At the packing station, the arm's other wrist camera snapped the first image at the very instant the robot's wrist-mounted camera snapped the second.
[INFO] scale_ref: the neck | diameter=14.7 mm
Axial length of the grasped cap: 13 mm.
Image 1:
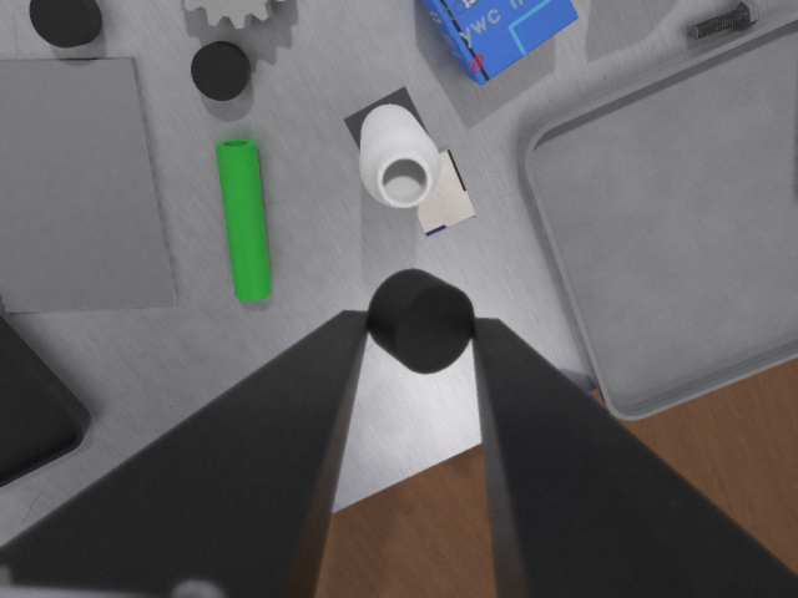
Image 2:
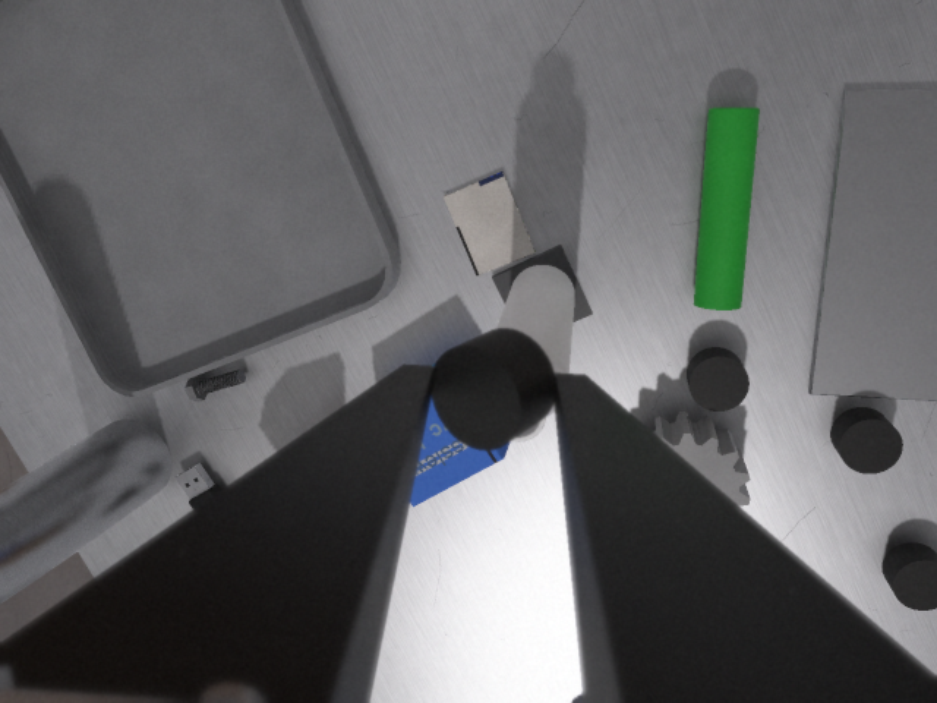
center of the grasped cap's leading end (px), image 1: [405, 310]
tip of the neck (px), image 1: [404, 181]
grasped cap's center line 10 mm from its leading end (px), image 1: [428, 325]
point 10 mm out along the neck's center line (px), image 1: [407, 188]
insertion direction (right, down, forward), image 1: [-0.06, -0.35, 0.94]
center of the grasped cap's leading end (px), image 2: [512, 377]
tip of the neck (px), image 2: [516, 416]
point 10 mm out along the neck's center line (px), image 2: [512, 434]
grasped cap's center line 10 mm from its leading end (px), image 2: [483, 393]
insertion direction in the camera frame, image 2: [0.15, -0.34, 0.93]
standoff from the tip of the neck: 3.26 cm
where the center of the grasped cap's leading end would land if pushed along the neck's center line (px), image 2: [525, 325]
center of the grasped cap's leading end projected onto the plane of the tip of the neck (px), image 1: [398, 267]

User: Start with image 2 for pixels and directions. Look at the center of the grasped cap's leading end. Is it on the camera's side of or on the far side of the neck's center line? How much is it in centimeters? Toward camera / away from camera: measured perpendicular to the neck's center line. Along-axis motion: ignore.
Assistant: camera's side, 2.39 cm

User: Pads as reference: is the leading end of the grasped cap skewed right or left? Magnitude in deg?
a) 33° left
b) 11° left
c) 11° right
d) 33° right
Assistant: d

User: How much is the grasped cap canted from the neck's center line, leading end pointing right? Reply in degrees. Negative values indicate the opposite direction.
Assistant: 27

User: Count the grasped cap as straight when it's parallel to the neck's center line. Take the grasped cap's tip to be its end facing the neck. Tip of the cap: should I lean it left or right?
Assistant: Left.
